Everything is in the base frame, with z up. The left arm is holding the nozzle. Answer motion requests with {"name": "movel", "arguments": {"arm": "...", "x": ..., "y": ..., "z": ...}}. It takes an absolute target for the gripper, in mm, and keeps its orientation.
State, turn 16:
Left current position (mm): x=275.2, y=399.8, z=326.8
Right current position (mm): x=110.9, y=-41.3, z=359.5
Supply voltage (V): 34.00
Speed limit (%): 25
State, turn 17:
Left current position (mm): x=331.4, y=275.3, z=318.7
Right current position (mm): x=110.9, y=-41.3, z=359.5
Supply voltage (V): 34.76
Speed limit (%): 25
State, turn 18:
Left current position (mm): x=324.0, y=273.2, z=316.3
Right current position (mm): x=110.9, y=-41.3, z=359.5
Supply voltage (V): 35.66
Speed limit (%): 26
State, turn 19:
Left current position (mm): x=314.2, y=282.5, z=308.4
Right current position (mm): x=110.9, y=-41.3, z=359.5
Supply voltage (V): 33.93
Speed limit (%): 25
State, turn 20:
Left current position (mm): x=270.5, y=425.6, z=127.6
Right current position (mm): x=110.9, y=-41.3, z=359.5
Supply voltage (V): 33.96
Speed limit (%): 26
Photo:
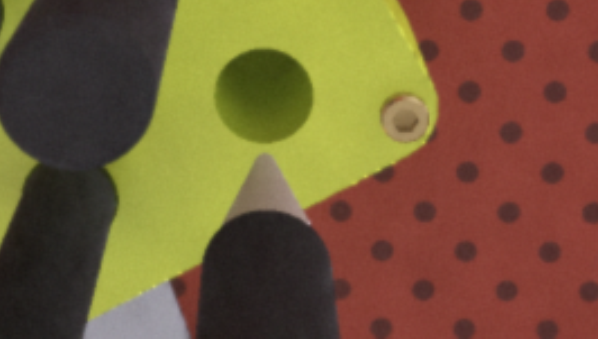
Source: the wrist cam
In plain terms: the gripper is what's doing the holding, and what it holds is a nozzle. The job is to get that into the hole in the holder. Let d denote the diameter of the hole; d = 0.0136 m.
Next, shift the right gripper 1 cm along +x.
{"name": "movel", "arguments": {"arm": "right", "x": 120.9, "y": -41.3, "z": 359.5}}
